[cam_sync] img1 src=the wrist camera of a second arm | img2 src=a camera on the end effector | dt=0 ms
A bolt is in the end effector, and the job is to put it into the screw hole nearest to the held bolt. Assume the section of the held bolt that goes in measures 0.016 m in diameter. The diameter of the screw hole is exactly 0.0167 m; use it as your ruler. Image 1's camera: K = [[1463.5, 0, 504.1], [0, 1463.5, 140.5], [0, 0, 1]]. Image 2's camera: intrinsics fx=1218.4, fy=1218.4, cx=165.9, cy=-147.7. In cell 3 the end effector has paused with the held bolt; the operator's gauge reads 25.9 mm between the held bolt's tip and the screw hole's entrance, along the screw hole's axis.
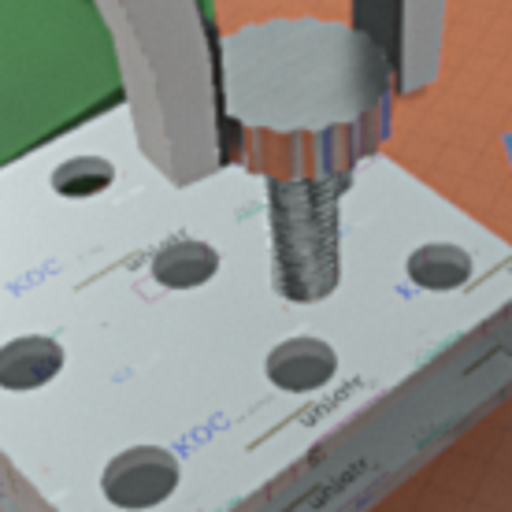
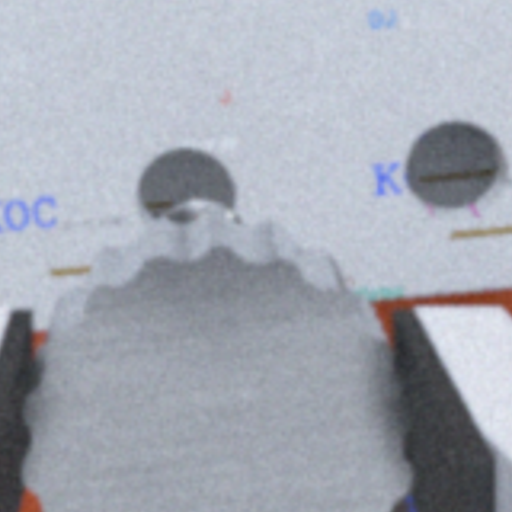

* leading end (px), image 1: (305, 280)
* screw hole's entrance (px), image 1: (301, 363)
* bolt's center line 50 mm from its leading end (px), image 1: (297, 98)
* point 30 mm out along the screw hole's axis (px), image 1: (292, 274)
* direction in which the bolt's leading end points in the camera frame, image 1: [-0.05, 0.78, 0.62]
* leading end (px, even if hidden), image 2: (200, 252)
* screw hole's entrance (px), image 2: (186, 197)
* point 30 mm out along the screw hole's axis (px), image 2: (178, 263)
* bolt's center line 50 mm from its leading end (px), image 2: (214, 412)
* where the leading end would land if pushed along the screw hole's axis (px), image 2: (204, 197)
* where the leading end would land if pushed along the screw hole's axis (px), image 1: (312, 357)

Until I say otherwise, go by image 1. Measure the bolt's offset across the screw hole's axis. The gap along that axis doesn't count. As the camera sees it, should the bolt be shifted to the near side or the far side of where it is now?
the near side

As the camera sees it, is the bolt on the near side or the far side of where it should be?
the far side

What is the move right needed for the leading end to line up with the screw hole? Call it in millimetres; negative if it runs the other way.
-3

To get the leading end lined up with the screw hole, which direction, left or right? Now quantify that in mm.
left, 3 mm

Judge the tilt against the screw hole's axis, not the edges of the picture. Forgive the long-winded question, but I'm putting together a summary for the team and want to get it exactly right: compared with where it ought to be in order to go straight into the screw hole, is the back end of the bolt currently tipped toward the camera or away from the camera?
Away

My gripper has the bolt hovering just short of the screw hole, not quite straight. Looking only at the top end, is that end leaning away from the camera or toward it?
Away from the camera.

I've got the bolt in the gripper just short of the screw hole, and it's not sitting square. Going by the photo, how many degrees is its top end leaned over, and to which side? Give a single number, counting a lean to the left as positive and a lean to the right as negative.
-2°

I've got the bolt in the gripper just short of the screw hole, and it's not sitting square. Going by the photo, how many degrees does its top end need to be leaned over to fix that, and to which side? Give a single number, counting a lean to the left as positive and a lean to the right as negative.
2°
